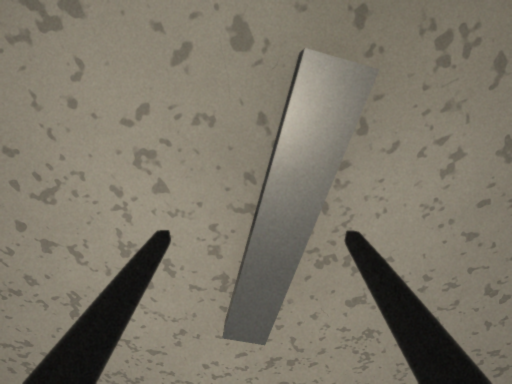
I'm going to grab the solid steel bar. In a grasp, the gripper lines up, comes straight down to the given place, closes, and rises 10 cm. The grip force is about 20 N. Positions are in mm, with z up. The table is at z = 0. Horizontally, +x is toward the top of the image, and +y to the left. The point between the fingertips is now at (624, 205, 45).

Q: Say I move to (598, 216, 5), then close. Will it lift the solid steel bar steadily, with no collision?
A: No

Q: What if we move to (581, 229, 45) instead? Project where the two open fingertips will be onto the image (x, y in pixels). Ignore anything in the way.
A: (131, 316) and (274, 317)
